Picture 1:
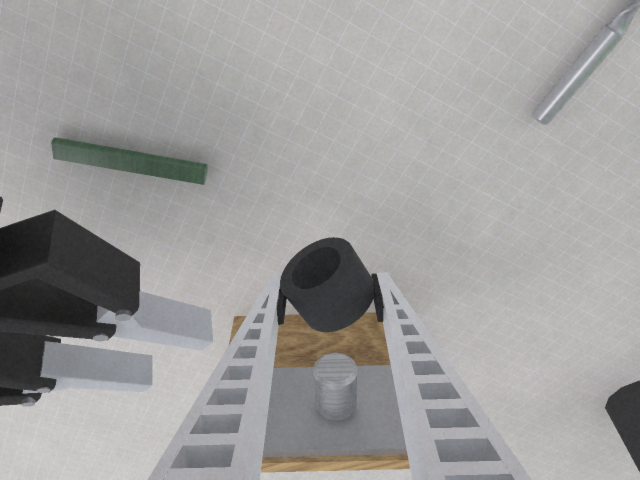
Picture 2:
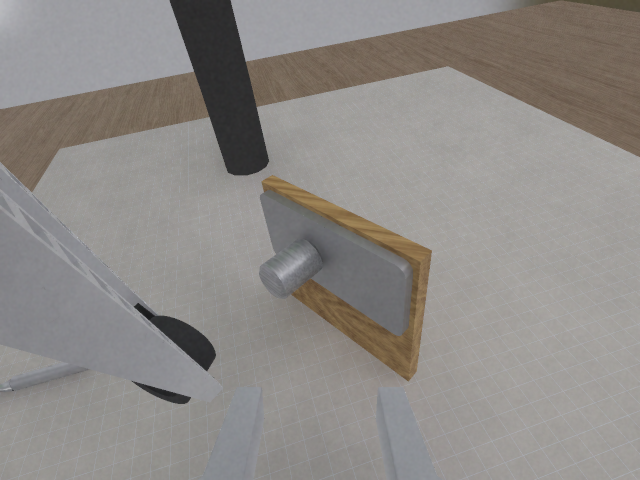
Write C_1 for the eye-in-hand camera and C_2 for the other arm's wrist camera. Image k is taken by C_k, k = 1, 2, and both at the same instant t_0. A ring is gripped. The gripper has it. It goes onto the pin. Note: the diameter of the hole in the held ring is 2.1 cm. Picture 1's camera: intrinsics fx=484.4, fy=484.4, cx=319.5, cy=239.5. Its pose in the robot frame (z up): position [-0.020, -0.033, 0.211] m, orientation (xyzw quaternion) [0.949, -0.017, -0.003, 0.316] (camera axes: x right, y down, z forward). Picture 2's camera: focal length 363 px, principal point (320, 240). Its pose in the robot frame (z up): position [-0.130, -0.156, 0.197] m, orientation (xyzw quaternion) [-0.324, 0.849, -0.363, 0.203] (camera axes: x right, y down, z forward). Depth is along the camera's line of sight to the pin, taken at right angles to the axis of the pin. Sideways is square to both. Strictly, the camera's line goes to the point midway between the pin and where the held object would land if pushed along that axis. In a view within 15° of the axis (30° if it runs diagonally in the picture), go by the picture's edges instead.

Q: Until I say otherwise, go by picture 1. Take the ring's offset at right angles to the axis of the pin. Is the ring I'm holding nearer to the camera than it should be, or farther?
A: It's nearer than it should be.

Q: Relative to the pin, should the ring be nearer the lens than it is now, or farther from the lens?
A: Farther

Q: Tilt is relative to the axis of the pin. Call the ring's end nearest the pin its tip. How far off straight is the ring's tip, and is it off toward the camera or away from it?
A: 2°, away from the camera
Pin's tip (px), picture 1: (335, 367)
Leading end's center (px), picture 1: (339, 299)
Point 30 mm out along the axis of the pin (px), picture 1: (334, 321)
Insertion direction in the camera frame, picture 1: [0.03, 0.80, 0.60]
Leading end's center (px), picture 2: (182, 339)
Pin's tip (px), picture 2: (269, 284)
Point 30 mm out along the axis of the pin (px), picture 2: (218, 323)
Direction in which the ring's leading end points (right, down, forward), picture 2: [0.32, -0.63, 0.71]
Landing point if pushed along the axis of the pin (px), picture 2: (265, 277)
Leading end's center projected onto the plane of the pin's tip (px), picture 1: (340, 372)
